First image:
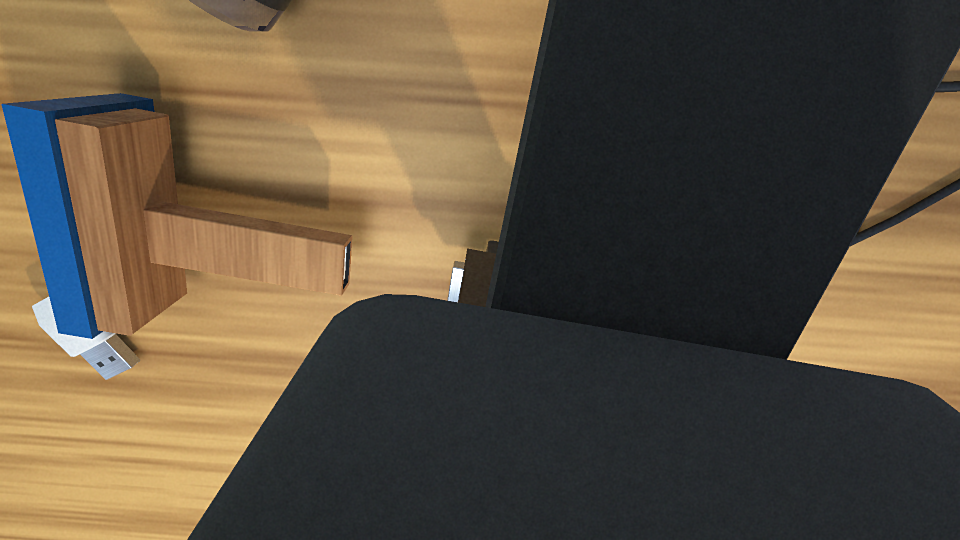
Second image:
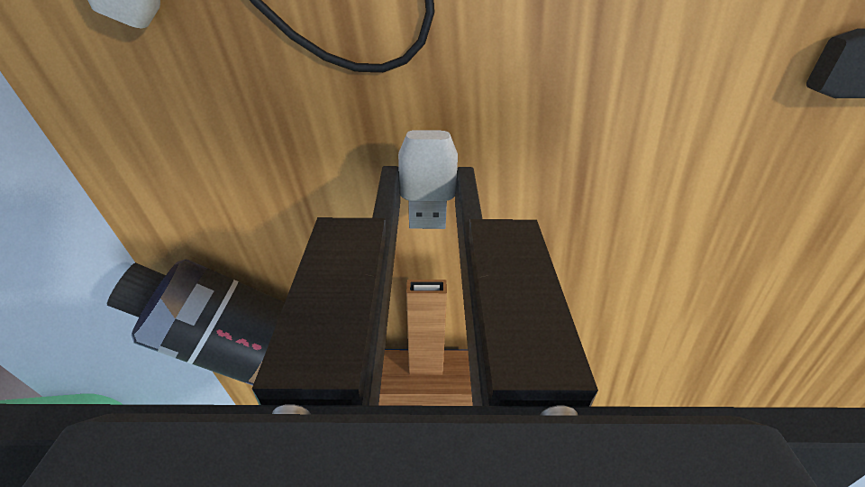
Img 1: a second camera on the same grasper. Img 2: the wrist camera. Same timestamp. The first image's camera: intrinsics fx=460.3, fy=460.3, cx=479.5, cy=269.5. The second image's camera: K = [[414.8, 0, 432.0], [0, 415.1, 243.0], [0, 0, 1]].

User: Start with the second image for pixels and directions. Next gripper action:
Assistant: It's lined up and straight, so guide it straight in.
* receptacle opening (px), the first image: (346, 265)
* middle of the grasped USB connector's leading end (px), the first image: (450, 283)
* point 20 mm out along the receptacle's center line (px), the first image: (421, 278)
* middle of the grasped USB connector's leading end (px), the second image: (427, 225)
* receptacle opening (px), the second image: (426, 286)
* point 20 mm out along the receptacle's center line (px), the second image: (427, 243)
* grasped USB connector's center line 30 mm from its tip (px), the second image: (428, 139)
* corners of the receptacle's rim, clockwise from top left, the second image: (410, 281), (443, 281), (443, 290), (410, 290)
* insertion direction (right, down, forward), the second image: [-0.01, 0.79, 0.61]
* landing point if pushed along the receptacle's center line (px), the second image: (426, 286)
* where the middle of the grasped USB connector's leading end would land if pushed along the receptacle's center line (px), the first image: (346, 265)
